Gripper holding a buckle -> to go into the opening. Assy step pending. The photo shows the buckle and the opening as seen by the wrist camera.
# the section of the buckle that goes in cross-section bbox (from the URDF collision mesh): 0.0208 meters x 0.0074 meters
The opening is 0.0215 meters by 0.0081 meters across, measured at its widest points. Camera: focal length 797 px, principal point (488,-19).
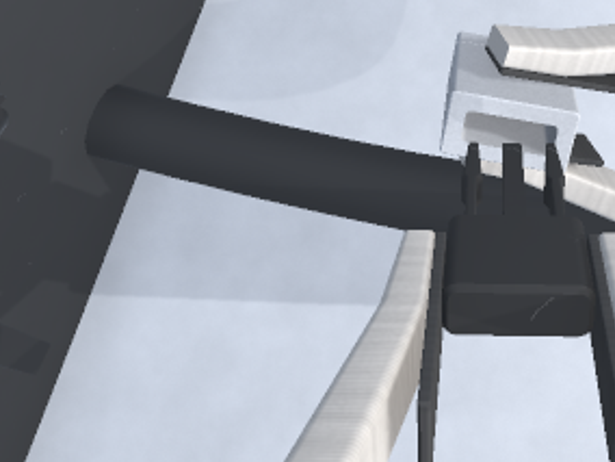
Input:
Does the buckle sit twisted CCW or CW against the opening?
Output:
It sits twisted 10° CCW.
